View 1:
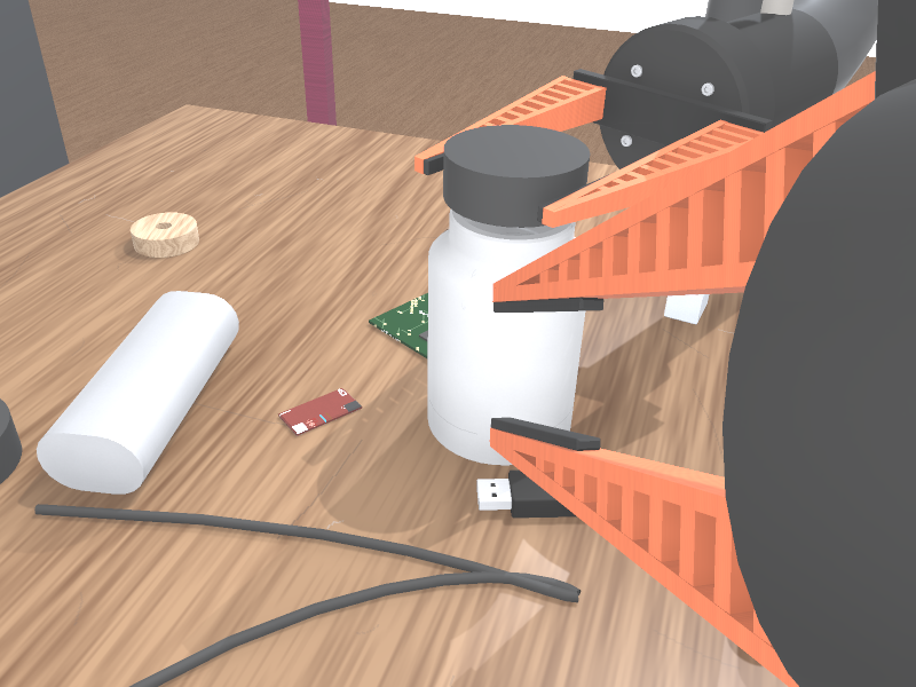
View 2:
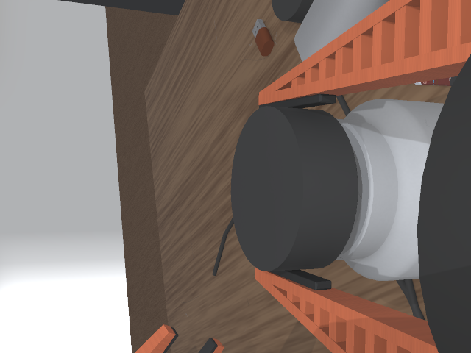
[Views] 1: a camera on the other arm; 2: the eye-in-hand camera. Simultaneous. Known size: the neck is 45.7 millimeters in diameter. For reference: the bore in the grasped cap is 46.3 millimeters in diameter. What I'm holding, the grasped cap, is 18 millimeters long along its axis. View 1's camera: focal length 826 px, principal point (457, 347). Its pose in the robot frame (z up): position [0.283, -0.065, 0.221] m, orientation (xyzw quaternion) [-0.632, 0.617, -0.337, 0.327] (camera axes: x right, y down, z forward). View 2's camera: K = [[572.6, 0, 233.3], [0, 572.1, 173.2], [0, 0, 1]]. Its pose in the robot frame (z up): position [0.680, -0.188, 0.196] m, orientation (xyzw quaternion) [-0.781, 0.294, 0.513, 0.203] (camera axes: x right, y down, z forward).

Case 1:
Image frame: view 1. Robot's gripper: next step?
It's lined up and straight, so push it straight on.
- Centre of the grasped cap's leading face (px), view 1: (513, 197)
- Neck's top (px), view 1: (512, 212)
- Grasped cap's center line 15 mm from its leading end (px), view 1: (516, 156)
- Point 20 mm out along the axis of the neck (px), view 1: (516, 159)
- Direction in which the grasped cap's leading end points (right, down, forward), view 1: [-0.02, 0.83, 0.56]
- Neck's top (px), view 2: (327, 189)
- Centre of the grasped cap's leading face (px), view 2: (312, 188)
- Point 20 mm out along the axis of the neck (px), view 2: (272, 188)
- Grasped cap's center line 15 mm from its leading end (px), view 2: (270, 188)
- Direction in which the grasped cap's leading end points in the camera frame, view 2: [0.92, 0.02, 0.39]
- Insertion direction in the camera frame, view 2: [0.92, 0.01, 0.39]
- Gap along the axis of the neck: 0.60 cm
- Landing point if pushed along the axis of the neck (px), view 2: (328, 189)
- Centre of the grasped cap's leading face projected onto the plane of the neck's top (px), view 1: (512, 212)
